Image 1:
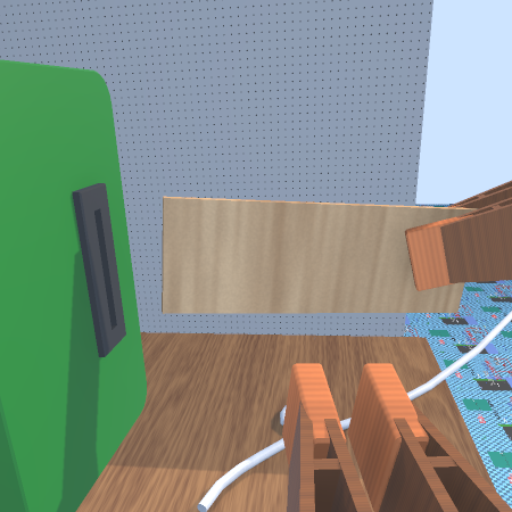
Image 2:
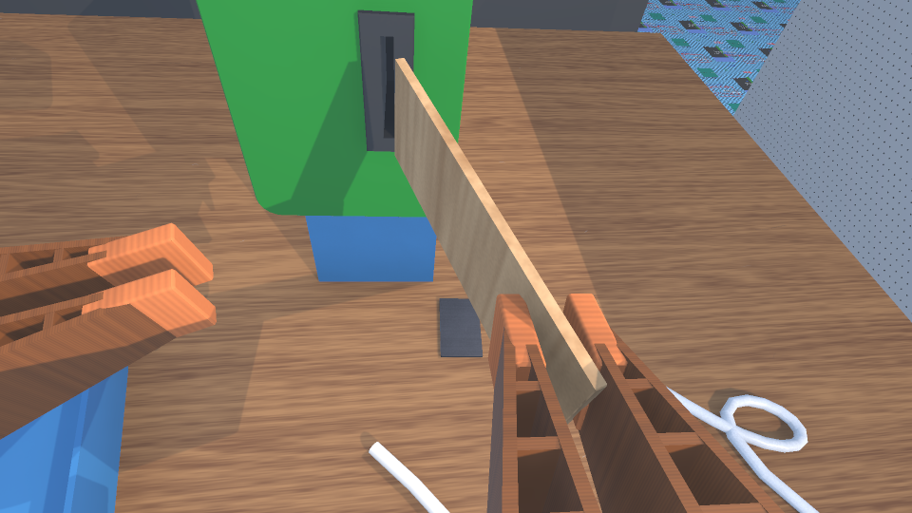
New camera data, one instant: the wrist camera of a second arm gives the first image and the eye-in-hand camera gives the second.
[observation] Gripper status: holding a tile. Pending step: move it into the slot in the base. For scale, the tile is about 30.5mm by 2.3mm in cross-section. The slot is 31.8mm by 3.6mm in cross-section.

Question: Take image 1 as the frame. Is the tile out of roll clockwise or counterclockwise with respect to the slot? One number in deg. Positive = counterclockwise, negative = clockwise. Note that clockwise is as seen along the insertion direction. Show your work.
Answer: Across its tip, its midline runs from [161, 312] to [162, 197]
Matched to the slot, that would run from [161, 312] to [162, 197]
So it's rolled about 0°
=> 0
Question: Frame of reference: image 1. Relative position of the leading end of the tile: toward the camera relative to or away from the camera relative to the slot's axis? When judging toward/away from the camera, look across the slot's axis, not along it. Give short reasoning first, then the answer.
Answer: Image 1: tip at [162, 257], slot at [106, 271]
Image 2: tip at [398, 110], slot at [388, 91]
Let g be the gap along the axis, d the offset away from image 1's camera, and s the offset downward in image 1
s ≈ -3.9 mm
In image 1 it looks 14.0 mm out along the axis: 0.91 g + 0.42 d + 0.01 s = 14.0
In image 2 it looks 3.0 mm across the axis (right is positive): 0.98 d - 0.22 s = 3.0
Solving: g = 14.4 mm, d = 2.2 mm
=> away
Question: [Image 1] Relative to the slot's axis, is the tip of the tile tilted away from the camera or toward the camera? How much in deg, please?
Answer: toward, 22 degrees
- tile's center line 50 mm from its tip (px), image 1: [345, 260]
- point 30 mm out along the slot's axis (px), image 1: [218, 273]
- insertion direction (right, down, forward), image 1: [-0.98, -0.04, 0.19]
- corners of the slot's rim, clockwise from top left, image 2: [379, 36], [393, 36], [394, 138], [383, 138]
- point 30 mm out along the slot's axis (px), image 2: [384, 155]
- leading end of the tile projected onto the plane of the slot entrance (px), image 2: [399, 82]
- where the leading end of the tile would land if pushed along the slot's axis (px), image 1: [109, 256]
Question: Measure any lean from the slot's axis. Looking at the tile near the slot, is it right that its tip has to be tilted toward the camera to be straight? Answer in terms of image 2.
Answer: No
